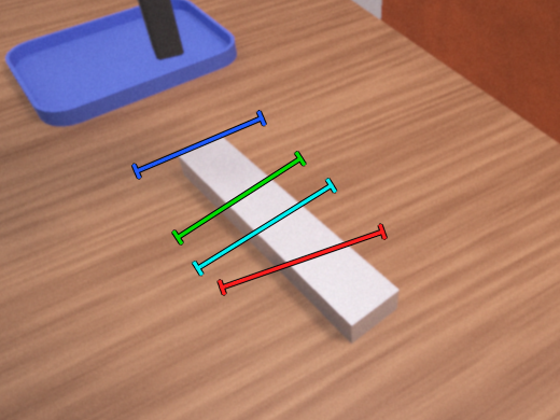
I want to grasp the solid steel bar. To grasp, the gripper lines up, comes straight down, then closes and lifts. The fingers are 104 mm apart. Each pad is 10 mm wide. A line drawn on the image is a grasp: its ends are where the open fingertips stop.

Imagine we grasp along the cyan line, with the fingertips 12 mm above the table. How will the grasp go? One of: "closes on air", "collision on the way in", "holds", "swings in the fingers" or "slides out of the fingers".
holds
